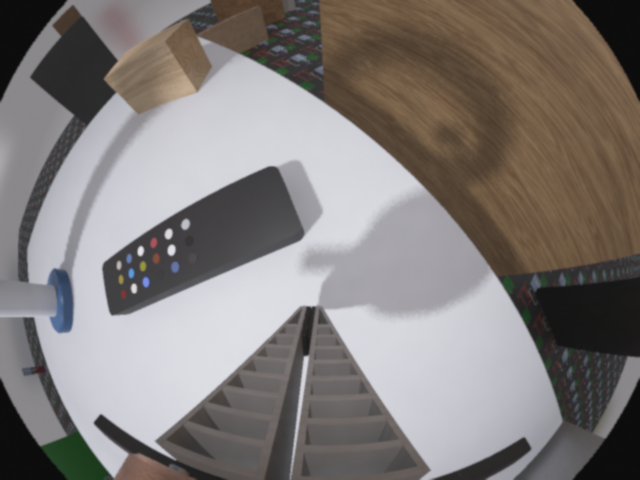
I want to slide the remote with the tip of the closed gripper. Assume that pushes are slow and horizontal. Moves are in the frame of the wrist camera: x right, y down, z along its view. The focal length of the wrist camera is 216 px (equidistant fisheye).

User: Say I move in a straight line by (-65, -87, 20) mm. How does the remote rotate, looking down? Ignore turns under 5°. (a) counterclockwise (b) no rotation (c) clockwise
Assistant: a
